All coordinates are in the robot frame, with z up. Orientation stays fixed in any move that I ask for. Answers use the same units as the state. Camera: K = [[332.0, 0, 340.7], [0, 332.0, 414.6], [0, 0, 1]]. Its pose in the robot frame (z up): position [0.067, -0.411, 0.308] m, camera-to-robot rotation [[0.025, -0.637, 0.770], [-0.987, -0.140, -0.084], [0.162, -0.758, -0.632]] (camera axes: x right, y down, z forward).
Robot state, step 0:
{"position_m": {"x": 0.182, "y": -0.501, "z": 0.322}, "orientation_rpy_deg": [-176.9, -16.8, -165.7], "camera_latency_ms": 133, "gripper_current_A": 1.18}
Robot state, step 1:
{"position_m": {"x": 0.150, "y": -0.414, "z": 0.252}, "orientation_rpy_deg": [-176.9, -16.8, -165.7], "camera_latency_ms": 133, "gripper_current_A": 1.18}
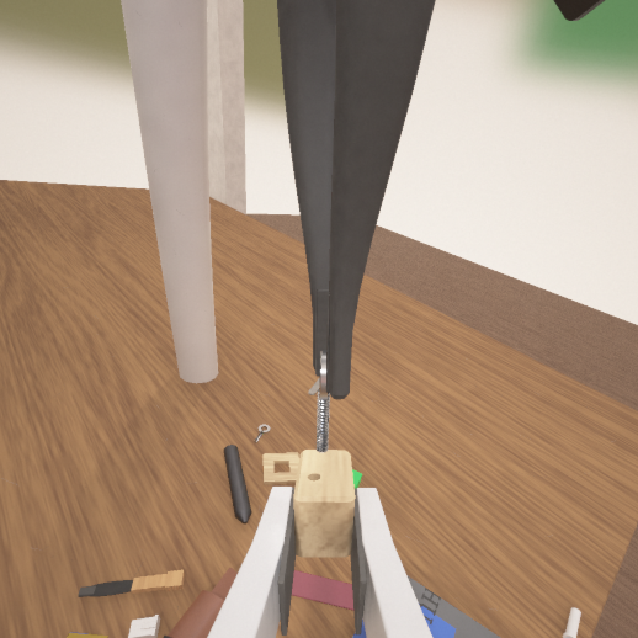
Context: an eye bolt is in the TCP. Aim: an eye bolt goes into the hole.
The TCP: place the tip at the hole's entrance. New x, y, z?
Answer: {"x": 0.148, "y": -0.413, "z": 0.240}

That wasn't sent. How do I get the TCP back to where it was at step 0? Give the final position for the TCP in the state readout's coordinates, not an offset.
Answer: {"x": 0.182, "y": -0.501, "z": 0.322}
